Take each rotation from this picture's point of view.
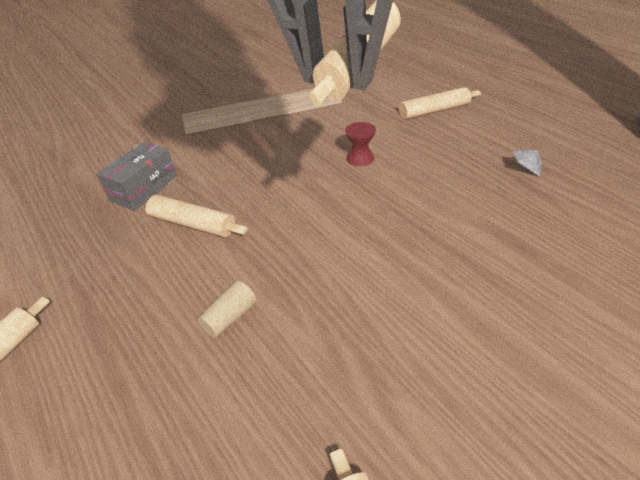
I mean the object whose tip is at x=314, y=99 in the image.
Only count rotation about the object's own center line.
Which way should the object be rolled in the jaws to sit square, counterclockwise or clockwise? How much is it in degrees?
21° clockwise
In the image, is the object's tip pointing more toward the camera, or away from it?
Toward
